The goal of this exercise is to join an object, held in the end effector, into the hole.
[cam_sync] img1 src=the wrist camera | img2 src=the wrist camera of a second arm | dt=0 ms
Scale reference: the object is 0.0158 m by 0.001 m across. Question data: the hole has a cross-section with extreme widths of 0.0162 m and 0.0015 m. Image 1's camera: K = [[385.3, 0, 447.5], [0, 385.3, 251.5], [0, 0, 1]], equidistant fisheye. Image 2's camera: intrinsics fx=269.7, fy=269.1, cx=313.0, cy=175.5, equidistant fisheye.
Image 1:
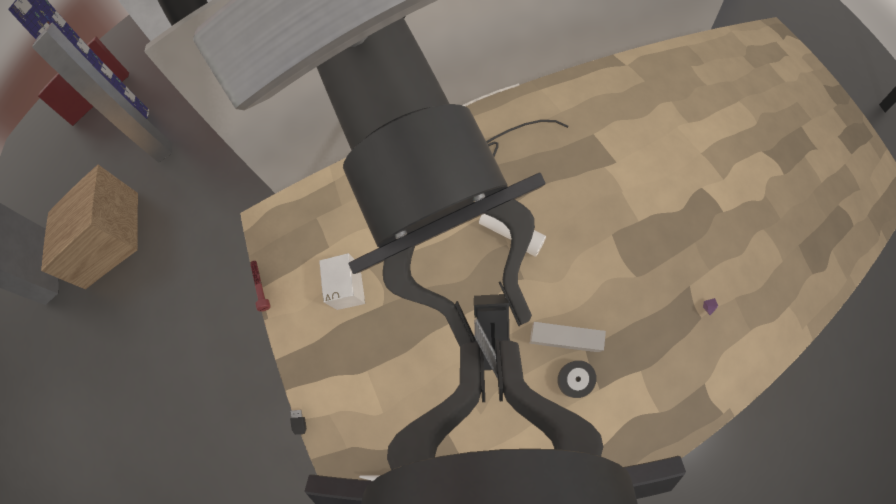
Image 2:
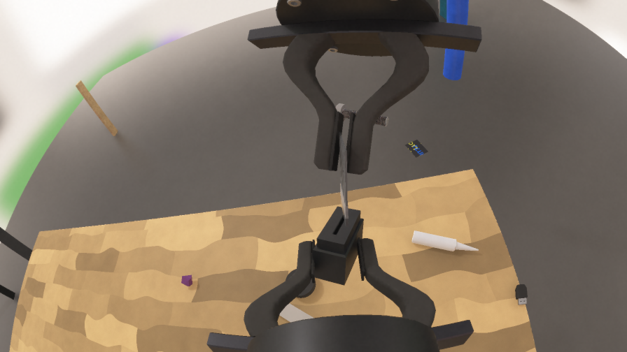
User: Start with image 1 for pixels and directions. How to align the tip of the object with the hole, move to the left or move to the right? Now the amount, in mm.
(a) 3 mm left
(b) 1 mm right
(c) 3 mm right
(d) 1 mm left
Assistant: c
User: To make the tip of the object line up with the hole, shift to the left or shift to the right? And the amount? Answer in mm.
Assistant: 3 mm right
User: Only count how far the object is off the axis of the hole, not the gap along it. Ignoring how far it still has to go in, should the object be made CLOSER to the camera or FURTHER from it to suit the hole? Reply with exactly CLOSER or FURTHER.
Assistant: FURTHER
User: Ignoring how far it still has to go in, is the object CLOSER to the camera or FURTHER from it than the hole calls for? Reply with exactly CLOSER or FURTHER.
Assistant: CLOSER
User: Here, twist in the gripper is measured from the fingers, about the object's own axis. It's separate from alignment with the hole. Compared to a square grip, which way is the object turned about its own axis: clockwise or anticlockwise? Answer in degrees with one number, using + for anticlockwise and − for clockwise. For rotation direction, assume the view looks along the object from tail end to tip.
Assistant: 25
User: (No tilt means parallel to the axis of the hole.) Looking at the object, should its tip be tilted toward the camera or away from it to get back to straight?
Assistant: toward
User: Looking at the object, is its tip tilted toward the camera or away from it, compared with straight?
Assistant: away
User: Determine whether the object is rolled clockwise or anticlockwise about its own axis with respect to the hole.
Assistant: anticlockwise
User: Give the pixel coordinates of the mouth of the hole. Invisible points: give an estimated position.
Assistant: (493, 341)
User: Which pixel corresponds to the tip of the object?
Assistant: (484, 335)
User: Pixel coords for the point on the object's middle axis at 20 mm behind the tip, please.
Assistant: (485, 347)
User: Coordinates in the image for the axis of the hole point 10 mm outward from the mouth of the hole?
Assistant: (494, 349)
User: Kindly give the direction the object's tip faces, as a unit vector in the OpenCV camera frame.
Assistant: [0.07, 0.00, 1.00]
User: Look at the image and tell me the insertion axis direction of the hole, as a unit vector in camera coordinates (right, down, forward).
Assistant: [0.07, -0.12, 0.99]
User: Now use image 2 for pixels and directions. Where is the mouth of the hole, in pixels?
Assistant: (340, 223)
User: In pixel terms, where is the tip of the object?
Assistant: (344, 213)
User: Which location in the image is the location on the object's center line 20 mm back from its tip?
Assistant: (343, 171)
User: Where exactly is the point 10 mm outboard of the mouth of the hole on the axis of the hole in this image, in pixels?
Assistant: (340, 204)
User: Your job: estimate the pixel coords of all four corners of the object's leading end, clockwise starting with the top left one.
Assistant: (340, 201), (343, 201), (348, 226), (345, 226)
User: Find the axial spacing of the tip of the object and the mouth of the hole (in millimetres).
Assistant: 10
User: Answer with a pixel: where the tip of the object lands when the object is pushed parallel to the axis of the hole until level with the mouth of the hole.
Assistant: (343, 233)
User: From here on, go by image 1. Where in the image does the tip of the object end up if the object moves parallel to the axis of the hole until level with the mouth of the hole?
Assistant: (483, 327)
